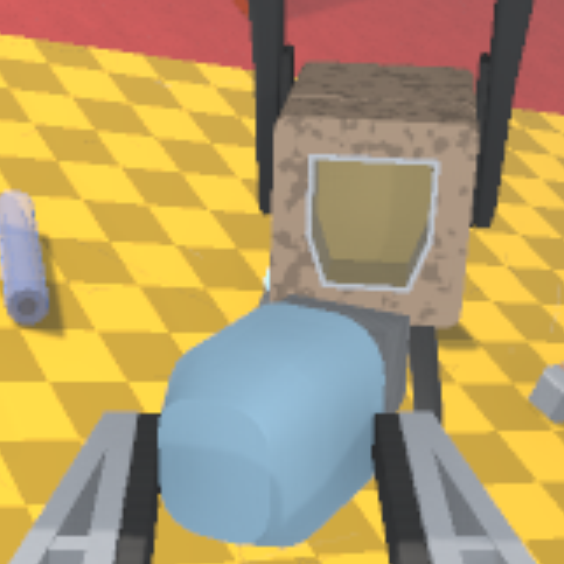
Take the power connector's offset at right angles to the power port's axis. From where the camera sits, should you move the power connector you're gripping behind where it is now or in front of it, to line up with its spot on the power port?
In front

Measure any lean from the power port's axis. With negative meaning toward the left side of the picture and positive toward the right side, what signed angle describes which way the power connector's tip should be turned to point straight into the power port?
-22°
